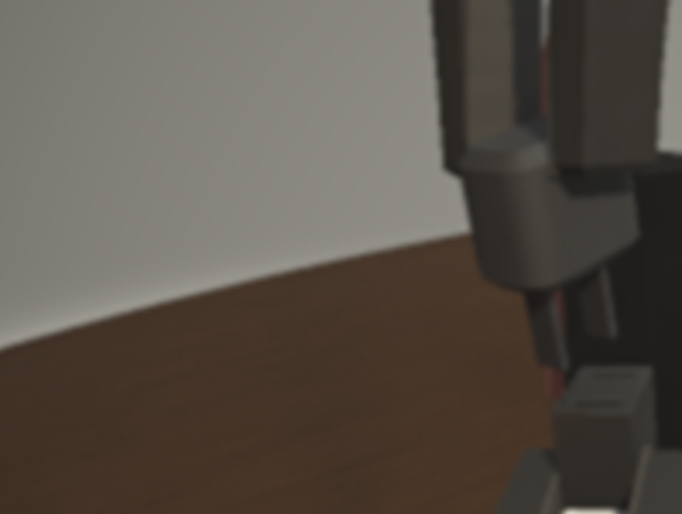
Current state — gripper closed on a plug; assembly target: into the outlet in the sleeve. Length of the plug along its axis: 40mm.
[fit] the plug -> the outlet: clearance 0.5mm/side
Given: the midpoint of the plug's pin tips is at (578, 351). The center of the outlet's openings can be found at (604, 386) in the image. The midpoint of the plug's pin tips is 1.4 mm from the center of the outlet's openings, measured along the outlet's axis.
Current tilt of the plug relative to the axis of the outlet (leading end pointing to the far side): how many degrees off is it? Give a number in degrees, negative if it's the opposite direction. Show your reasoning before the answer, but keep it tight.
If it were straight, the plug would be seen about 71° from end-on
It's seen about 63° from end-on
Its tail end leans 71 - 63 = 8° to the near side, so its leading end points to the far side
So: 8
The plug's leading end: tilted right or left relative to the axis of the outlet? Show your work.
Leading end at (578, 351)
30 mm back along its center line: (549, 190)
If it were straight, that would be at (567, 182)
The difference has a component of 18.2 px left
At about 6.0 px/mm, that's 18.2 / 6.0 = 3.0 mm
Its tail end leans asin(3.0 / 30) = 6° that way, so its leading end points right
So: Right
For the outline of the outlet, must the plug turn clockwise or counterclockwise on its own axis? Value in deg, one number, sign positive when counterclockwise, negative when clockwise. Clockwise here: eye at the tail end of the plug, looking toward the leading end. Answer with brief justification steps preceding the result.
Across its leading end, its midline runs from (550, 369) to (604, 334)
Matched to the outlet, that would run from (569, 371) to (586, 332)
So it's rolled about 31° clockwise
So: 31
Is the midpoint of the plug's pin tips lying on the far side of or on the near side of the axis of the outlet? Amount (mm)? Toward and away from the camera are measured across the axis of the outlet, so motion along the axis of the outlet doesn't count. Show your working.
Leading end at (578, 351), outlet at (604, 386)
Gap along the axis ≈ 1.4 mm
Pushed straight in, it lands at (579, 358)
Its miss has a component of 30.3 px to the far side
Scale that way ≈ 2.01 px/mm
Offset = 30.3 / 2.01 = 15.1 mm
So: Far side, 15.1 mm
